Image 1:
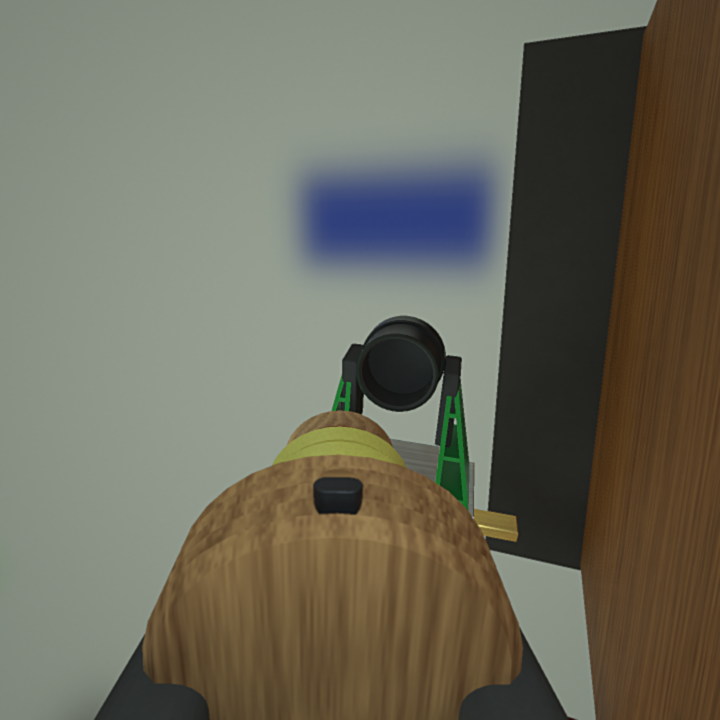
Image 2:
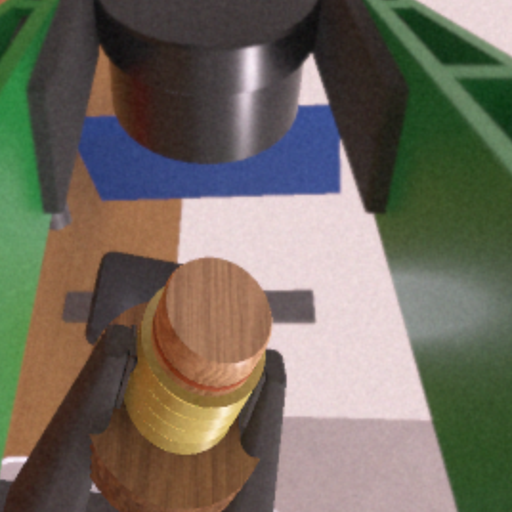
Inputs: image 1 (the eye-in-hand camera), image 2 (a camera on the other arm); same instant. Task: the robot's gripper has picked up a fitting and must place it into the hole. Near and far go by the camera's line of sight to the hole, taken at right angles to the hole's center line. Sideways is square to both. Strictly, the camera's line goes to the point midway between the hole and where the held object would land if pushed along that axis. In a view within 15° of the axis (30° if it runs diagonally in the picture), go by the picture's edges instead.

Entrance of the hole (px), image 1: (396, 374)
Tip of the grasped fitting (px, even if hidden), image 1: (339, 457)
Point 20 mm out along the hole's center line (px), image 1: (388, 393)
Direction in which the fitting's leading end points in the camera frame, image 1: [-0.02, -0.33, 0.94]
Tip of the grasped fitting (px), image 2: (219, 306)
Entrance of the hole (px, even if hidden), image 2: (204, 94)
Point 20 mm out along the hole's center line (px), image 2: (203, 170)
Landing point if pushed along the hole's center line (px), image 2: (229, 84)
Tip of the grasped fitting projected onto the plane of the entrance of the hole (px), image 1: (385, 366)
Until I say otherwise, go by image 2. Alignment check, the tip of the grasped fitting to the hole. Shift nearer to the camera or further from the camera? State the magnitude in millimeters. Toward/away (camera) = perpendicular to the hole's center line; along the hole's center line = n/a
Nearer, 3 mm
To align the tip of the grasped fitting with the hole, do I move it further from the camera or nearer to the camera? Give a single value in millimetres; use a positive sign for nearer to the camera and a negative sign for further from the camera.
3
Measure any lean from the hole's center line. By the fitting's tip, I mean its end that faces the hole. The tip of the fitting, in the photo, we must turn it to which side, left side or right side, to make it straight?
left
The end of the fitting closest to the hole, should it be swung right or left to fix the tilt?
It should be swung left.
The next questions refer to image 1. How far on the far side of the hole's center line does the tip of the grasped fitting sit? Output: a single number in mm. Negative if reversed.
-1
